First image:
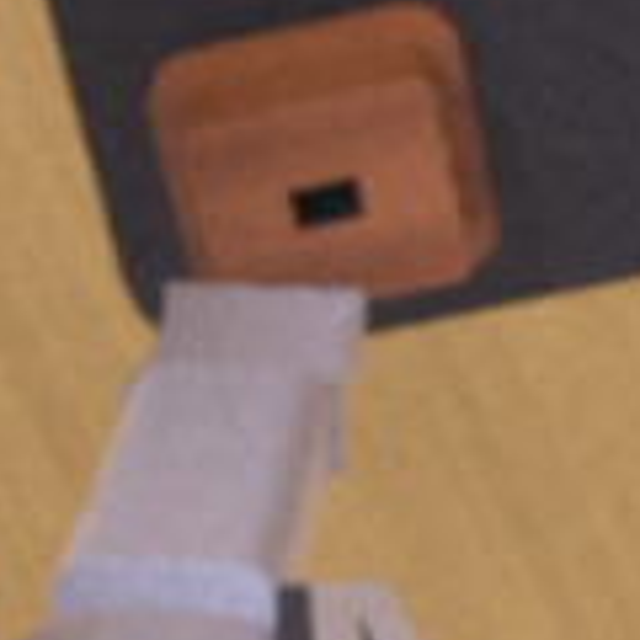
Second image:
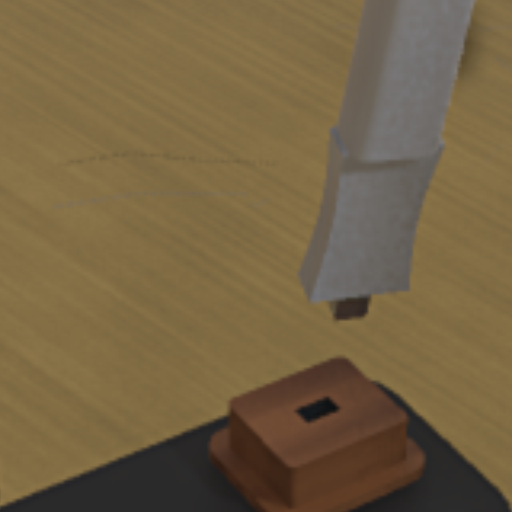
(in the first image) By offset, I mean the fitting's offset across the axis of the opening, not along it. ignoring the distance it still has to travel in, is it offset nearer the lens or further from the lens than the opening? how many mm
further from the lens, 1.2 mm
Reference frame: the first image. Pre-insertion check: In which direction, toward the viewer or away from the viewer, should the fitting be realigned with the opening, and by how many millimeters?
Toward the viewer, 1.2 mm
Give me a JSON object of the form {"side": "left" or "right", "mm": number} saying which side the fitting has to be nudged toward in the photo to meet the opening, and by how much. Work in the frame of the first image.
{"side": "right", "mm": 3.5}
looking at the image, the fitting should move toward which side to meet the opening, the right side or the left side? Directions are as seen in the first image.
the right side
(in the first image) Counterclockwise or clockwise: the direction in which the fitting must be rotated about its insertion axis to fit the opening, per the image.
counterclockwise
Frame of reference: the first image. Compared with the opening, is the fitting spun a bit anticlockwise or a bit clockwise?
clockwise
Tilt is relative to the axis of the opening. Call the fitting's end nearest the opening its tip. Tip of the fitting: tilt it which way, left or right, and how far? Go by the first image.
5° to the left
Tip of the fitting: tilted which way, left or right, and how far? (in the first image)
5° to the right
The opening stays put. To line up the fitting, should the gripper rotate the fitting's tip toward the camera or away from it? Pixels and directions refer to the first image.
Rotate the tip 10° toward the camera.
